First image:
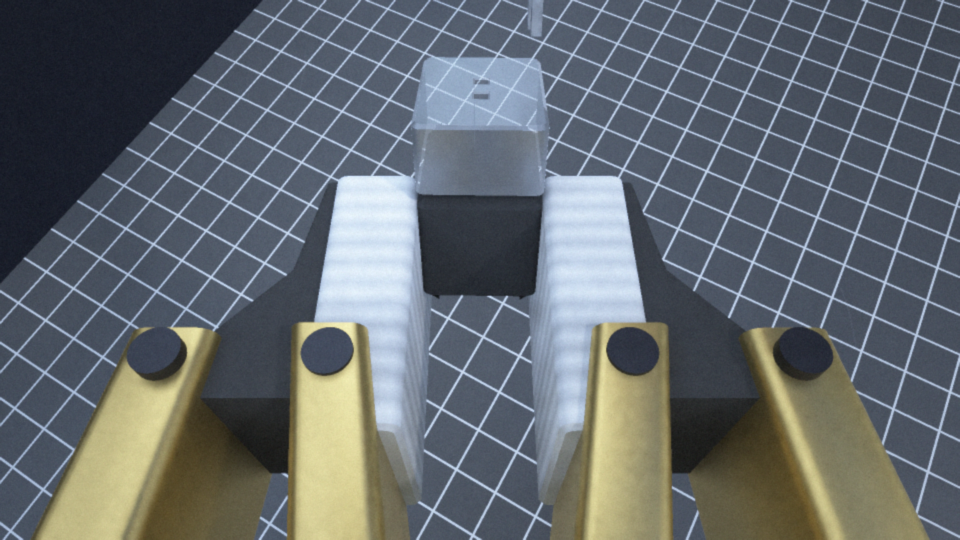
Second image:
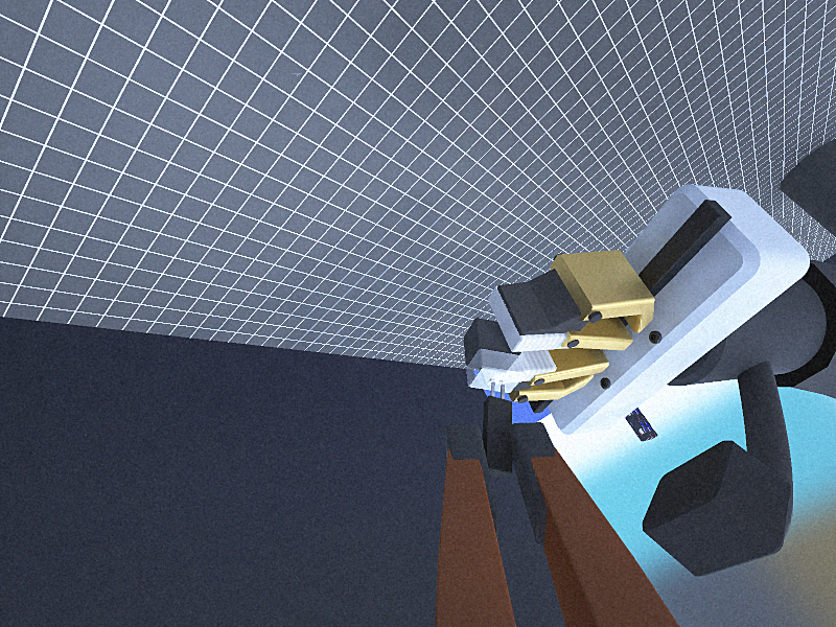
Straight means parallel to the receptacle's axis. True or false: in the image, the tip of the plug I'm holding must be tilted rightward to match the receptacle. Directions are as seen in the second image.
False
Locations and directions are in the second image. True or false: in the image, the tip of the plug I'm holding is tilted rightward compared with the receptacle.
True
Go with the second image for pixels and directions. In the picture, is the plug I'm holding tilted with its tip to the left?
No
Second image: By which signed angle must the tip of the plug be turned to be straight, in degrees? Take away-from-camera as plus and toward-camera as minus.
-4°
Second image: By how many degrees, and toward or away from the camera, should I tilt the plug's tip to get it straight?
4 degrees, toward the camera.
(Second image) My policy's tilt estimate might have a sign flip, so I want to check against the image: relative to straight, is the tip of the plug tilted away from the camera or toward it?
The tip is tilted away from the camera.
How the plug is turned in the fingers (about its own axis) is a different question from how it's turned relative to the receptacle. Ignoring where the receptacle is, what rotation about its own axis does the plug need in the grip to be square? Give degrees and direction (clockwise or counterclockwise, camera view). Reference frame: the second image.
17° counterclockwise
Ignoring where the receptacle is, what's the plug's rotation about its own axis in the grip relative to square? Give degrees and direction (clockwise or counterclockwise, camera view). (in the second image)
17° clockwise
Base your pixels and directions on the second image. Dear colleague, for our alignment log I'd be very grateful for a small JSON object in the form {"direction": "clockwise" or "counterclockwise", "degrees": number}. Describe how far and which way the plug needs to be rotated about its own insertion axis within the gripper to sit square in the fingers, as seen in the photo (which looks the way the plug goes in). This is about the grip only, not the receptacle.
{"direction": "counterclockwise", "degrees": 17}
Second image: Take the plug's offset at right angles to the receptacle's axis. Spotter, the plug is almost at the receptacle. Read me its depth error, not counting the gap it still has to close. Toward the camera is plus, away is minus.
+6.0 mm
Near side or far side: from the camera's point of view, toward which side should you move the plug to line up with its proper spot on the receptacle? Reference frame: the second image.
Far side
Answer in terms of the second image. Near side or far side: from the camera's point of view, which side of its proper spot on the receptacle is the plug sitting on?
Near side
